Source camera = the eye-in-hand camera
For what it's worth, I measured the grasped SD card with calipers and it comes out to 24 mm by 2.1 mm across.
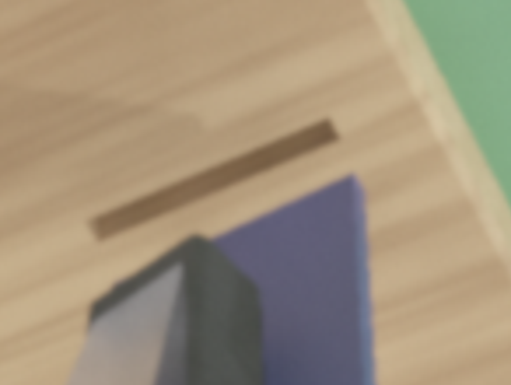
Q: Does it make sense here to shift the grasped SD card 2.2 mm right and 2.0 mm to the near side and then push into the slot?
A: No. That move goes the wrong way. Tilt the grasped SD card's back end 3 deg right and 4 deg to the far side, pivoting on its leading end. Roll it 3 deg clockwise, as seen from its back end. Move the grasped SD card 2.2 mm left and 2.0 mm to the near side. Then slide it straight in.

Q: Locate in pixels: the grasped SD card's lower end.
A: [235, 236]

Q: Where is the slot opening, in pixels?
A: [210, 181]

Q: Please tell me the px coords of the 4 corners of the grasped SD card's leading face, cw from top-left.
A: [112, 281], [353, 170], [365, 189], [124, 299]

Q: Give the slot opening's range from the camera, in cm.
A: 14.6 cm

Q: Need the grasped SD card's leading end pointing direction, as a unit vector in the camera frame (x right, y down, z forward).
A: [0.10, -0.42, 0.90]

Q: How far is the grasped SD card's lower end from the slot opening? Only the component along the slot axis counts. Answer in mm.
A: 5.7 mm

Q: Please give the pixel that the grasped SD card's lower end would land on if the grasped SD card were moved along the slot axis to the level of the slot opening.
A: [235, 199]
